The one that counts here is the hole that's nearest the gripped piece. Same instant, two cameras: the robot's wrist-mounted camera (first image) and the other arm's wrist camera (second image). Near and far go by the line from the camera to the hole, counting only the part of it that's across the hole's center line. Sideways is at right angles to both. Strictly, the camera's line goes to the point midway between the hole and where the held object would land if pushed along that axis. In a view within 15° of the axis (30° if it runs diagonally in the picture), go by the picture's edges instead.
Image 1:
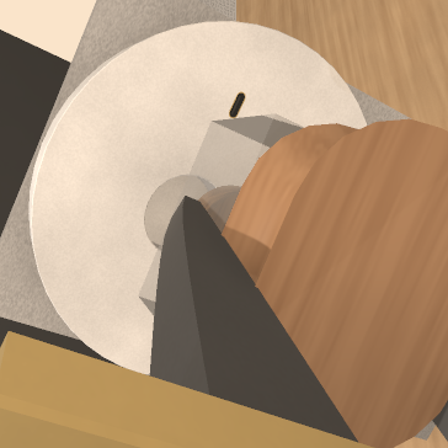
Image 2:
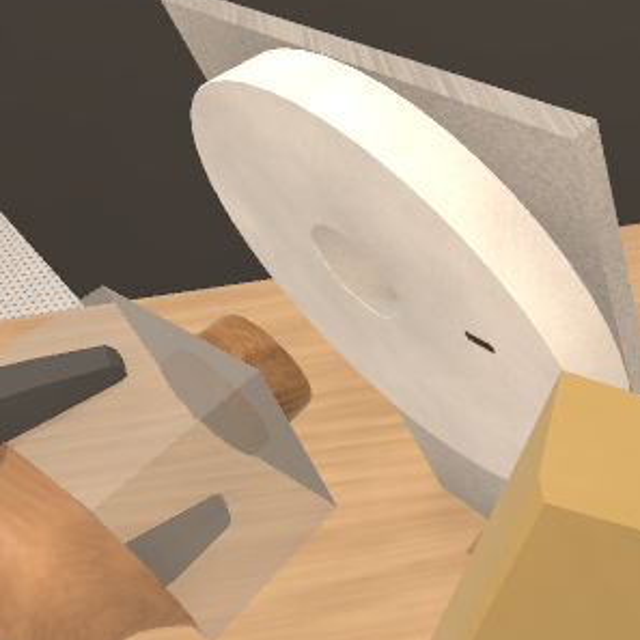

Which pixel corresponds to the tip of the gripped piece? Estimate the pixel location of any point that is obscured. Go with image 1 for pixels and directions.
(225, 229)
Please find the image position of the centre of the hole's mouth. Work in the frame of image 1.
(185, 216)
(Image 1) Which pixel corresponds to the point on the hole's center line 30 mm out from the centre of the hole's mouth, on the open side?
(228, 245)
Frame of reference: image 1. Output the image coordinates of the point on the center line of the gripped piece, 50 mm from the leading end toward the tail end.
(360, 286)
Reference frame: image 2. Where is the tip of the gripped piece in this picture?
(268, 358)
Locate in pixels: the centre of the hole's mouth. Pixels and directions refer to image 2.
(356, 273)
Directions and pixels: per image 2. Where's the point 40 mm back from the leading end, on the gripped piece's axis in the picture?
(68, 525)
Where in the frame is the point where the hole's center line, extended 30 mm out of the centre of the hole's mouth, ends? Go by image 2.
(240, 368)
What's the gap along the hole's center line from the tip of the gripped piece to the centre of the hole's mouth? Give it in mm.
25.6 mm
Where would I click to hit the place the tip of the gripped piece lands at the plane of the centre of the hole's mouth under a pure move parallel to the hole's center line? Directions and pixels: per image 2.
(364, 278)
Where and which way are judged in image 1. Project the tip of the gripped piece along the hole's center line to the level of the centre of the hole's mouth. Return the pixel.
(189, 208)
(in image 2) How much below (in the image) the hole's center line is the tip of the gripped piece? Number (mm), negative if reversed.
2.2
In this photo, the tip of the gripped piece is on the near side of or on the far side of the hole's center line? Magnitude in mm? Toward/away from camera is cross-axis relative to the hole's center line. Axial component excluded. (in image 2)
near side, 2.6 mm
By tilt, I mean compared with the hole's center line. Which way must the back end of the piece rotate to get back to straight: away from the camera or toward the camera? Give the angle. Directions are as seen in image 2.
Away from the camera, 6°
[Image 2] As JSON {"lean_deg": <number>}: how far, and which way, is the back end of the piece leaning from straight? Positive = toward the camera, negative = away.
{"lean_deg": 6}
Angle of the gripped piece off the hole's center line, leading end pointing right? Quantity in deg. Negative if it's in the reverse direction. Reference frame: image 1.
2
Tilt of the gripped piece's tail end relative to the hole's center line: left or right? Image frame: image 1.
left
